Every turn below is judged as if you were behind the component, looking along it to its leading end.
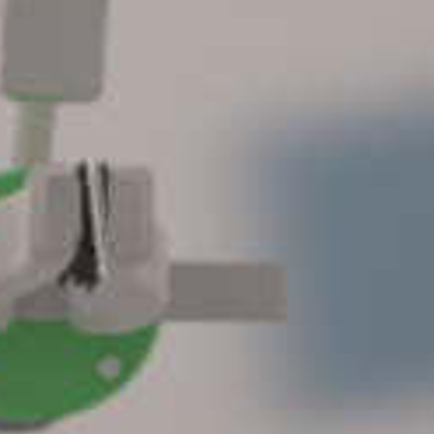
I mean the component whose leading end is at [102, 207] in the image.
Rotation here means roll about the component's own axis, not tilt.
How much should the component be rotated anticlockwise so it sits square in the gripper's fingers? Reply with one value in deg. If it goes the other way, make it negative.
7.0
